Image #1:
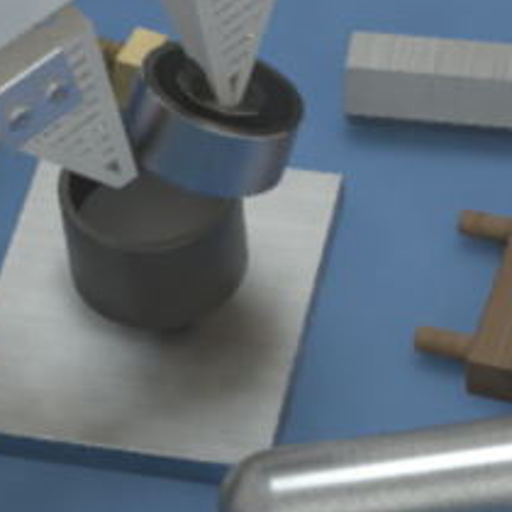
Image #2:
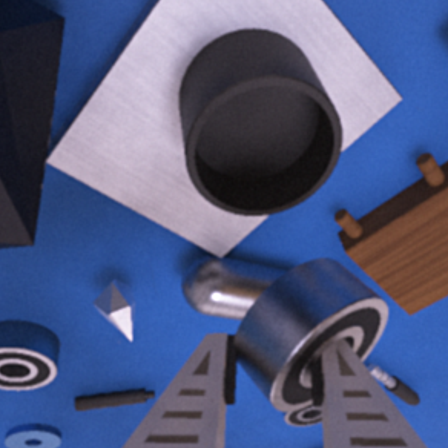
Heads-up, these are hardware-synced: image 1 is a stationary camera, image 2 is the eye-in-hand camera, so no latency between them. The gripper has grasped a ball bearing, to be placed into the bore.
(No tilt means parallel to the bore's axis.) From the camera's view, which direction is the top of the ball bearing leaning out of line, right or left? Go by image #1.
Right
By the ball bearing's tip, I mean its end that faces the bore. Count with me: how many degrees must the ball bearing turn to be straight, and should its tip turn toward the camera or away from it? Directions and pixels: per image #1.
14 degrees, away from the camera.
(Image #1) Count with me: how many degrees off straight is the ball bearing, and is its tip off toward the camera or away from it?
14 degrees, toward the camera.
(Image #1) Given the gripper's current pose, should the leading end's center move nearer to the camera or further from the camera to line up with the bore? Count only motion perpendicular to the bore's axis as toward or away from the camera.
further
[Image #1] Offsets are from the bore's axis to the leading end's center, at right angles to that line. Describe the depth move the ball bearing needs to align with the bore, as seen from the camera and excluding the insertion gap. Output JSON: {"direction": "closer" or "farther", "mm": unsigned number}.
{"direction": "farther", "mm": 21.1}
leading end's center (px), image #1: (202, 147)
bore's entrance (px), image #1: (148, 180)
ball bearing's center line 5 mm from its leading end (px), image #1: (209, 127)
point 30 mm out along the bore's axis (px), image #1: (135, 82)
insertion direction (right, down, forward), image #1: [0.05, 0.70, 0.72]
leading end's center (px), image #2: (292, 316)
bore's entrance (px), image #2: (265, 155)
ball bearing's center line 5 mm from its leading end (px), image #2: (305, 330)
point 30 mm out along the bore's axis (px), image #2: (292, 240)
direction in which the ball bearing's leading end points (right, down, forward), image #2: [-0.57, -0.60, 0.56]
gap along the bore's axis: 31.2 mm
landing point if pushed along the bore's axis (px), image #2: (267, 229)
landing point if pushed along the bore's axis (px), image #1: (214, 249)
